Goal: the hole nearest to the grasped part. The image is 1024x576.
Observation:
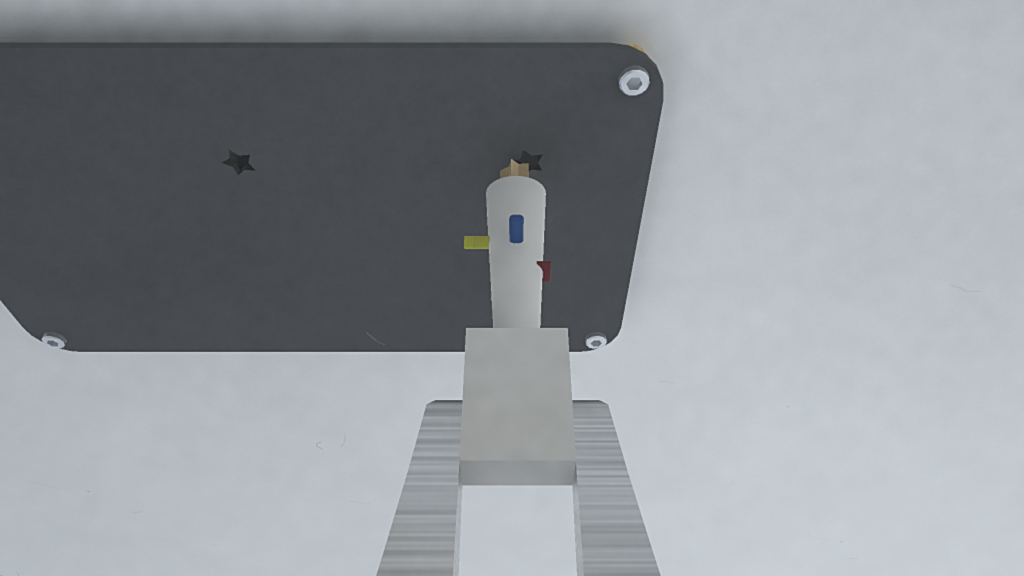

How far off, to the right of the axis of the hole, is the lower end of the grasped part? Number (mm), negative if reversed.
-2.3
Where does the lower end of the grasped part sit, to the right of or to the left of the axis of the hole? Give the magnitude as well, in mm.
left, 2.3 mm
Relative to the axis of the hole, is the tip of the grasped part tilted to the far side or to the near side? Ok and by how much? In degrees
0°
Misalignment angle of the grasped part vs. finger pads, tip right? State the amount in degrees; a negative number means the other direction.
0
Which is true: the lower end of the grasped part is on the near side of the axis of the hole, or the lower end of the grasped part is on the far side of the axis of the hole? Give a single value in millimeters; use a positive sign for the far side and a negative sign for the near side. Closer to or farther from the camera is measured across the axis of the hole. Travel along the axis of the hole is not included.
0.0
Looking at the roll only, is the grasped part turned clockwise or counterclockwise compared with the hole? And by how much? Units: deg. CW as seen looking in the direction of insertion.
0°
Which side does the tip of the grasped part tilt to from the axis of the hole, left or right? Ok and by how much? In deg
0°
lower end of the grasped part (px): (515, 170)
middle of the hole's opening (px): (528, 162)
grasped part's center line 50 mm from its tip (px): (517, 413)
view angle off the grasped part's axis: 40°
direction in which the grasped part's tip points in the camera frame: [0.00, -0.76, 0.65]
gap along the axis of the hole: 2.0 mm
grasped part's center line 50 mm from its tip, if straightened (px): (517, 413)
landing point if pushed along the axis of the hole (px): (515, 162)
